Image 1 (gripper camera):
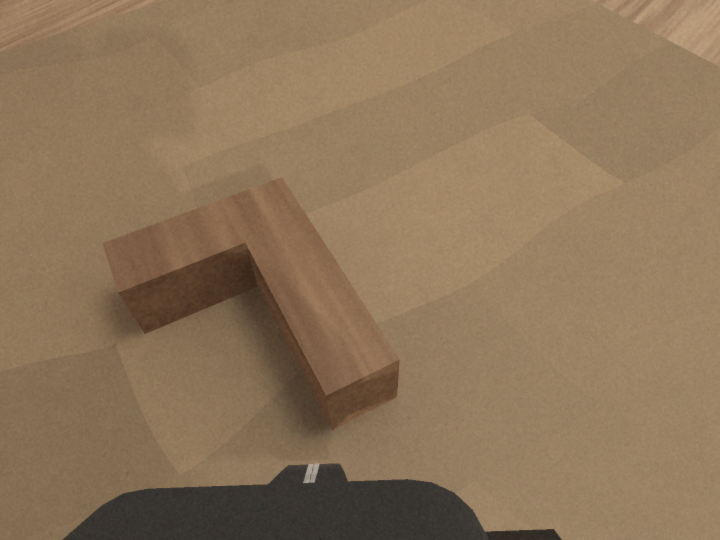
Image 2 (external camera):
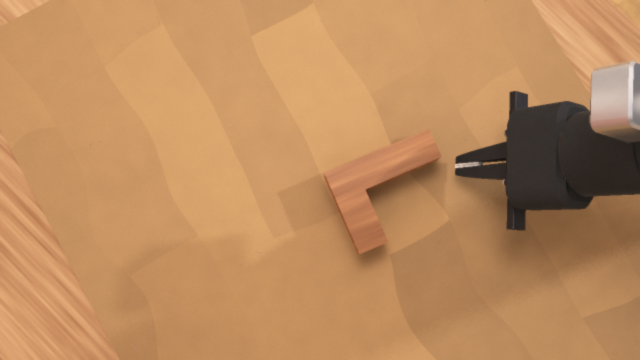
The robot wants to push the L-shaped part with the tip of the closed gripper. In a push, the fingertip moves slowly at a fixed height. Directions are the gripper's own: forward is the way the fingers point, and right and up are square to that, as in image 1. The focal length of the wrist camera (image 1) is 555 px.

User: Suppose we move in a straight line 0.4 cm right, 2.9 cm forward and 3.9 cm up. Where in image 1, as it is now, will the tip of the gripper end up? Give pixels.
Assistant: [329, 321]

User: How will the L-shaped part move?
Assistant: It slides, and turns counterclockwise by about 20° (seen from above).
